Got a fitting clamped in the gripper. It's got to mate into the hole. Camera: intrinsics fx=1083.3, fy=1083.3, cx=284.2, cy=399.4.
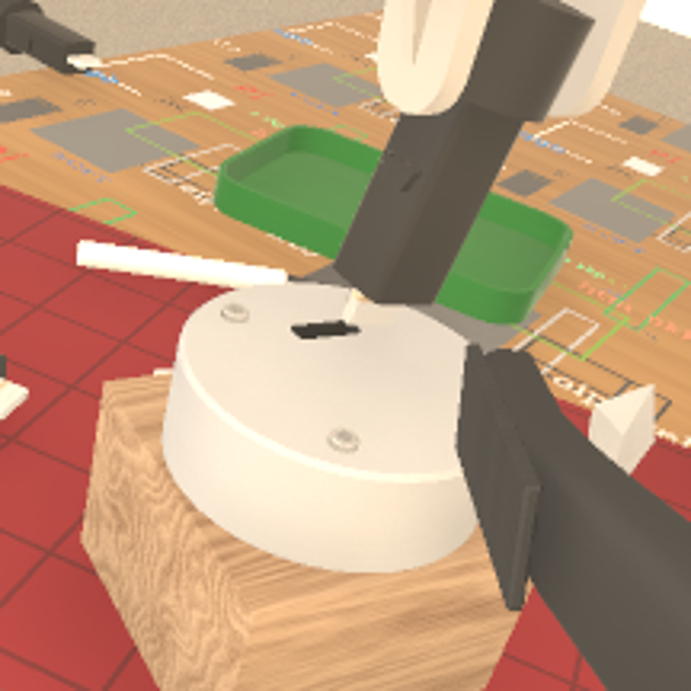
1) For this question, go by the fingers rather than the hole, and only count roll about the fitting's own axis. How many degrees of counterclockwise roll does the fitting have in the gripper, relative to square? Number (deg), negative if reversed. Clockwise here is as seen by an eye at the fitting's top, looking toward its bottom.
7

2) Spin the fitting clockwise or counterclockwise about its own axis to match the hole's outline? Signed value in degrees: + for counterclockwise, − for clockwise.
-7

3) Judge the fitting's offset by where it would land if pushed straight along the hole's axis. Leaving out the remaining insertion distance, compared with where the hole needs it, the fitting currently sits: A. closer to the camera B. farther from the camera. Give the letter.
A

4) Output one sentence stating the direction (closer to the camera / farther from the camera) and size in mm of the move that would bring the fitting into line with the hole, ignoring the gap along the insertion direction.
Move it 2.4 mm farther from the camera.

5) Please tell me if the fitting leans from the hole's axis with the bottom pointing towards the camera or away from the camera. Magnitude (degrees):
towards, 6°

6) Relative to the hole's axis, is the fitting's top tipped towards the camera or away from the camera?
away

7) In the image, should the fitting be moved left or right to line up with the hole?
Left

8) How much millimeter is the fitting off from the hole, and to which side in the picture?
7.4 mm to the right

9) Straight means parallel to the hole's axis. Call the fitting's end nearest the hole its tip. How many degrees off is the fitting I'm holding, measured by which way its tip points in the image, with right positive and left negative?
-8°

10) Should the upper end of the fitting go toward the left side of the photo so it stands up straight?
Yes
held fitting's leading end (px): [365, 321]
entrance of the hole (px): [325, 329]
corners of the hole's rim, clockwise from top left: [289, 326], [350, 320], [361, 332], [300, 338]
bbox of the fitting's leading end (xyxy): [340, 317, 390, 325]
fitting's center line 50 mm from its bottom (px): [477, 86]
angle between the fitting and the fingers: 11°
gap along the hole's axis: 5.6 mm
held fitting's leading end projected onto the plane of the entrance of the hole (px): [358, 344]
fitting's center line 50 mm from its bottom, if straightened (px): [437, 79]
